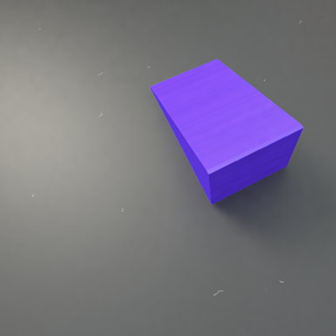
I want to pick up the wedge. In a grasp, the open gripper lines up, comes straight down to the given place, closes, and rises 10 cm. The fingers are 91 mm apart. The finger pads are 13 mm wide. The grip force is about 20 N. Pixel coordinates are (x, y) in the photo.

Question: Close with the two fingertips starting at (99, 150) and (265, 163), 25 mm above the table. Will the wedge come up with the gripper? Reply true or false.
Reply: false
